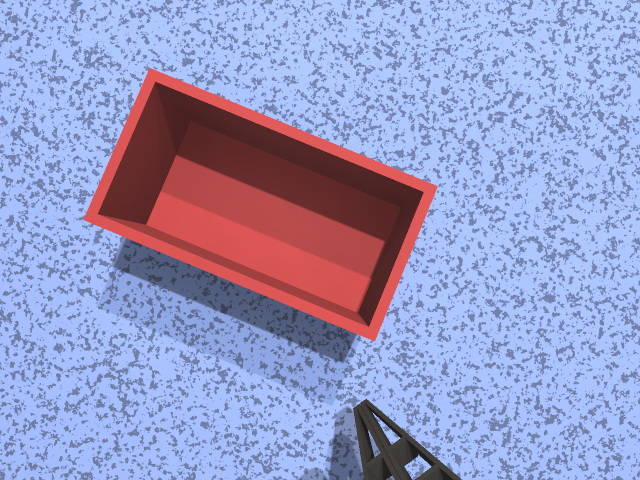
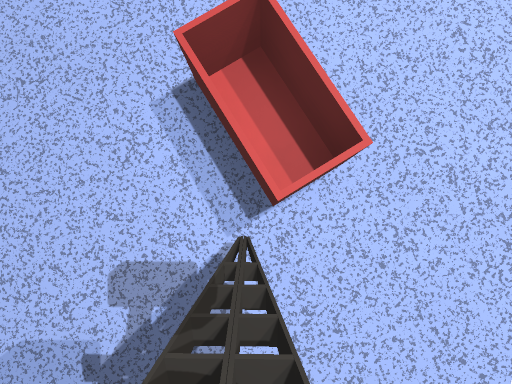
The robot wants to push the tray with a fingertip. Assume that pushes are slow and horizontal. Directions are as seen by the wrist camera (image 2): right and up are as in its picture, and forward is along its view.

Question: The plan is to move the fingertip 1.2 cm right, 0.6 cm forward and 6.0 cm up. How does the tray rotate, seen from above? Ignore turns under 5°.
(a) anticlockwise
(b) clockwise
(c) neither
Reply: a

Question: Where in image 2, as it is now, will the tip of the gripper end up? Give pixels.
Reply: [263, 143]

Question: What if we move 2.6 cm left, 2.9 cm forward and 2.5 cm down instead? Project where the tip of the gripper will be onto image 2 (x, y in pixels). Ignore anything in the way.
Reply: [209, 268]

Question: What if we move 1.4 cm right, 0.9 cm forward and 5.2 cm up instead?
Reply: [266, 158]

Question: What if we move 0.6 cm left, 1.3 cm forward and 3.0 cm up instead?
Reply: [235, 192]

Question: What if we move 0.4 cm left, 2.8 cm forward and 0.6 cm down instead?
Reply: [240, 241]

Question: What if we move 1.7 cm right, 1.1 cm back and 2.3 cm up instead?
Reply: [272, 204]

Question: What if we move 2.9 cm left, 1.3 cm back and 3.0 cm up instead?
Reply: [191, 191]
